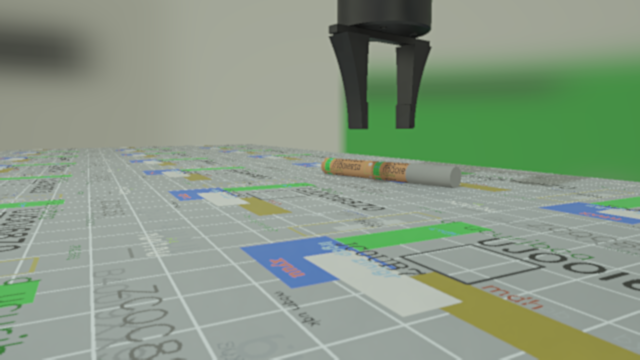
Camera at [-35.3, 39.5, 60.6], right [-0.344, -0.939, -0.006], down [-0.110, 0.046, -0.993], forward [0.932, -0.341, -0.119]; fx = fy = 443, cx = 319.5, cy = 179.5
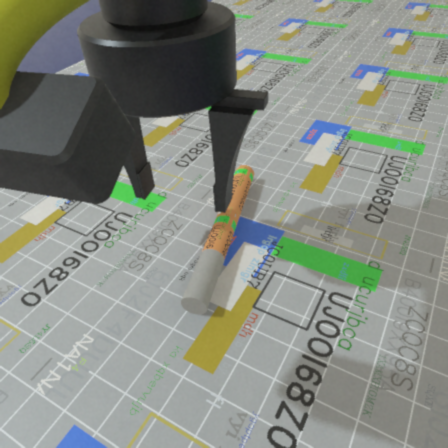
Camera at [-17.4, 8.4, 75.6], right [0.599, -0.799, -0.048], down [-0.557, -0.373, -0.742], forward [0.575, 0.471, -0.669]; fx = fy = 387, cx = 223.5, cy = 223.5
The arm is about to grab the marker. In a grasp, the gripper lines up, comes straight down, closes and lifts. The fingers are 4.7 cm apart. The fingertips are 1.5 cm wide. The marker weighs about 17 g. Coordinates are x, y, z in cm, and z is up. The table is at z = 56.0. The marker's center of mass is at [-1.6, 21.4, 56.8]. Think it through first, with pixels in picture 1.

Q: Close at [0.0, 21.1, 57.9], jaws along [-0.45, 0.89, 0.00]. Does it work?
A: Open fingertips: [361, 158] and [392, 155]
Their height above the table: 1.9 cm
Way in: clear.
Between the pads: nothing. They close 0.3 cm short of it.
Answer: No.
